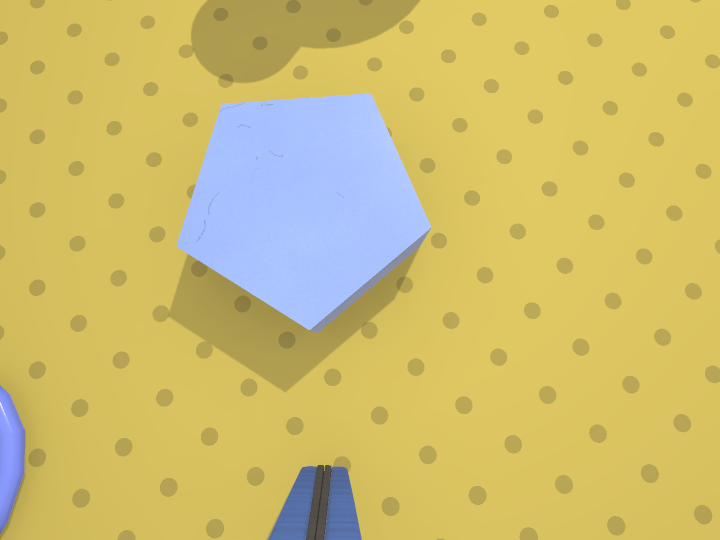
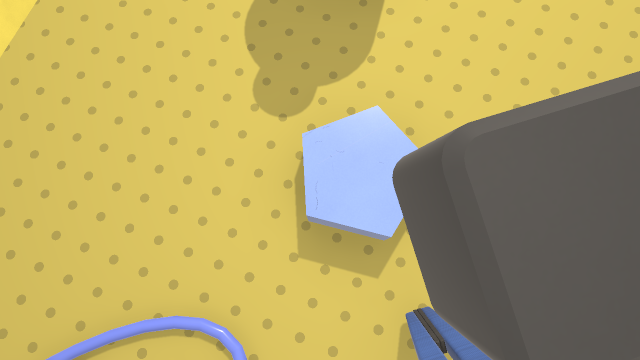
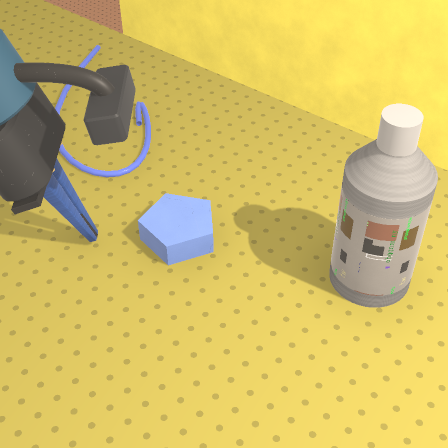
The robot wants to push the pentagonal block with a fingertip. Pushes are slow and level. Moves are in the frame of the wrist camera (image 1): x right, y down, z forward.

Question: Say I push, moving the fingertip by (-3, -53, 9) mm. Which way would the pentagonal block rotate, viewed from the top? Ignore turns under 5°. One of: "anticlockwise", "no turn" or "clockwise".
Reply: no turn
